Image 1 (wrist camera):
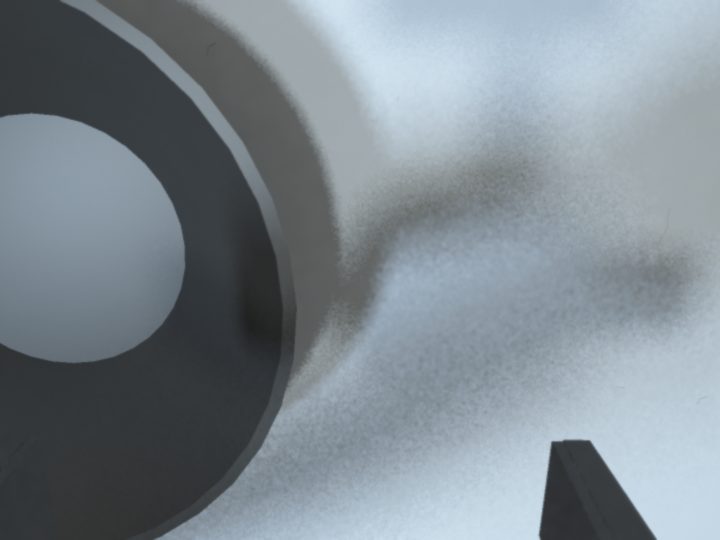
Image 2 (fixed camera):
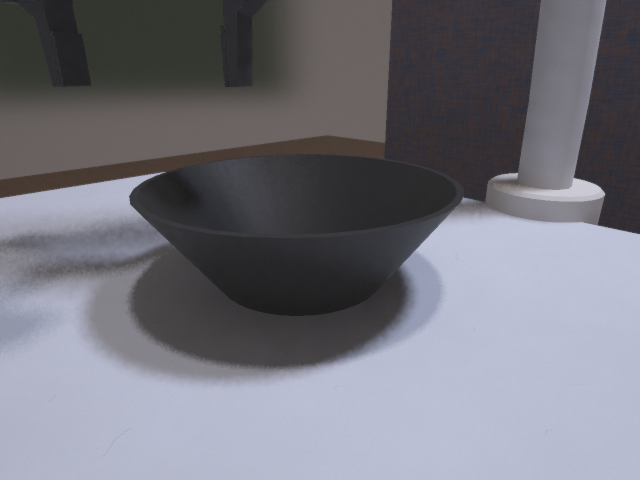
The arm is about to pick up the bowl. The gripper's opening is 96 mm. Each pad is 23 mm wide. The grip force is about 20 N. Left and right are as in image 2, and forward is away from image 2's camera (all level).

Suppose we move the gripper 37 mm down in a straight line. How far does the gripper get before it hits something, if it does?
All the way
